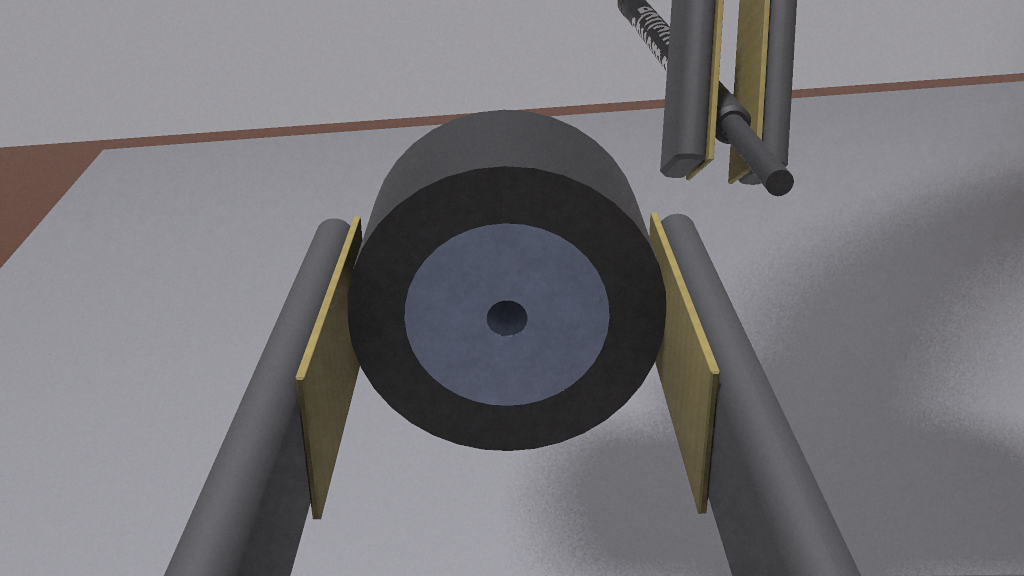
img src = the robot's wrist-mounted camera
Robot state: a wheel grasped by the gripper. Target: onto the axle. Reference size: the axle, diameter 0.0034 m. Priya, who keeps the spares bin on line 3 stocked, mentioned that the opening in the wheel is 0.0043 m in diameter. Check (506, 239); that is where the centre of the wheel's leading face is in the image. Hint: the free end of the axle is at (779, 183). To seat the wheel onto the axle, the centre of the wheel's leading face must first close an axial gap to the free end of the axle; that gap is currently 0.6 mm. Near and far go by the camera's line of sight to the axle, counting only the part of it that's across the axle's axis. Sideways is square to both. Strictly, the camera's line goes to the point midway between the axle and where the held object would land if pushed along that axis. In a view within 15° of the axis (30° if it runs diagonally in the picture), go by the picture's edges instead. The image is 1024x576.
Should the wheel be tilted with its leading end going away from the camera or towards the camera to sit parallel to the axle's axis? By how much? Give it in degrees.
Towards, 1.0°
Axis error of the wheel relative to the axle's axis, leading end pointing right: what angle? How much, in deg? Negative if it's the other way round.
1.3
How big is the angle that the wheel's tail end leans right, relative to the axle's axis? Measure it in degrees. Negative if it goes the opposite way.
-1.3
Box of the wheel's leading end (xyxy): [371, 109, 639, 356]
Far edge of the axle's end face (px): (784, 195)
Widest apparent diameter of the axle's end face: 29 px
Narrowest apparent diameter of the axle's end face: 25 px
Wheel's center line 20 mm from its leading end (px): (507, 314)
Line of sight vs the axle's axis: 26.3°
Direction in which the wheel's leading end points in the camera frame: [-0.01, -0.43, 0.90]
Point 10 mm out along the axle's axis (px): (804, 213)
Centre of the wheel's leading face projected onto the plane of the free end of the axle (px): (505, 238)
